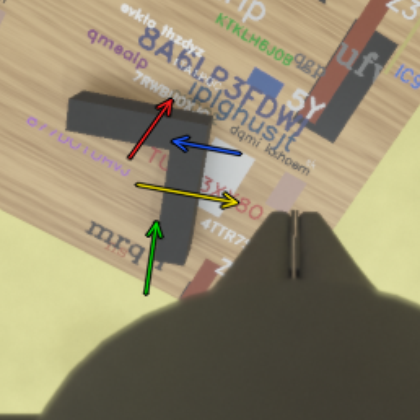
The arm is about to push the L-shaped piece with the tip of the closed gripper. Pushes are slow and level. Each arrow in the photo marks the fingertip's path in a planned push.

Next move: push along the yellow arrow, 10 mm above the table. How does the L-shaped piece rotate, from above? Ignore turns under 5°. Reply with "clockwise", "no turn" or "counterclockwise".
counterclockwise
